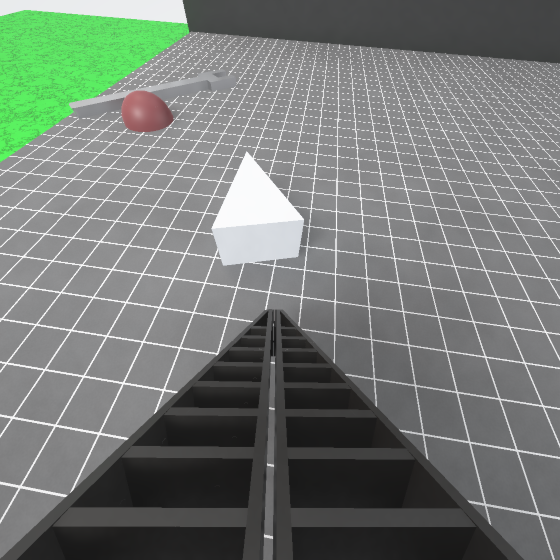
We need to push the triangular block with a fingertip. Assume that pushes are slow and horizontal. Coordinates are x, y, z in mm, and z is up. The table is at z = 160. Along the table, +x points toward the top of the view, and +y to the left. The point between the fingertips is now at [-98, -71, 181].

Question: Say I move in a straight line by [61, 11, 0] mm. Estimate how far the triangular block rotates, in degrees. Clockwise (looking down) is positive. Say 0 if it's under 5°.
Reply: 0
